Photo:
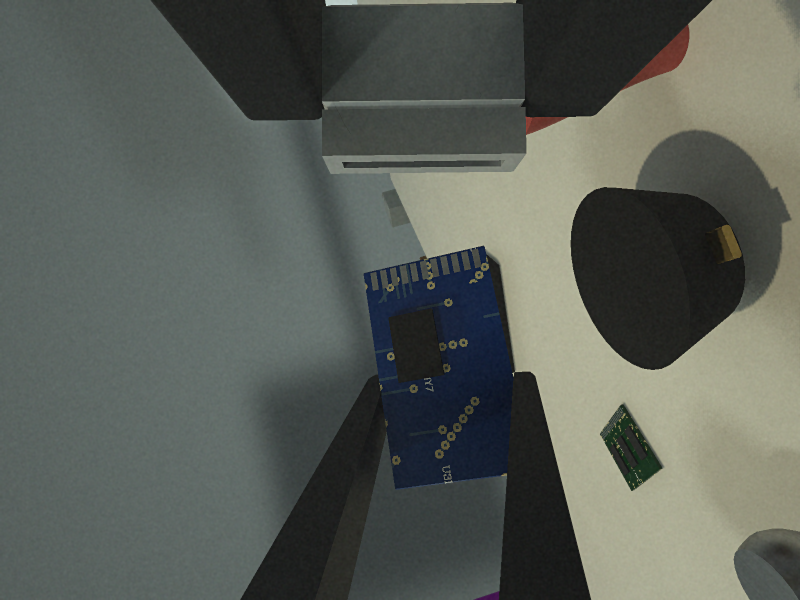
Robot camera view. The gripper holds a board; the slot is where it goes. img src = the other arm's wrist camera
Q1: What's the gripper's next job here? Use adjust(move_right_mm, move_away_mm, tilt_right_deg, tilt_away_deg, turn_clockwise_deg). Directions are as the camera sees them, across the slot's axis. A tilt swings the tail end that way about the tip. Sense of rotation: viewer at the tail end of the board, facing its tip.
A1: adjust(0.2, -17.2, -9, 10, 12)
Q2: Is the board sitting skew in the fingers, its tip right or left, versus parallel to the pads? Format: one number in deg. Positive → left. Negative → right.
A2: 9
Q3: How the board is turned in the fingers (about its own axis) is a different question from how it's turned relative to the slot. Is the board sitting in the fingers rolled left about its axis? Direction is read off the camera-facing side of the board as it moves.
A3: No
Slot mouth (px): (422, 164)
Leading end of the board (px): (422, 260)
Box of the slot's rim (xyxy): [341, 160, 504, 168]
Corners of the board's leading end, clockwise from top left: (363, 272), (484, 244), (484, 247), (365, 274)
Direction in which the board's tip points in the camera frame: [-0.16, -0.96, 0.24]
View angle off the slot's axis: 70°
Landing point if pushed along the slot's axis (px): (422, 195)
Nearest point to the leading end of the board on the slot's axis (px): (424, 244)
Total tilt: 14°
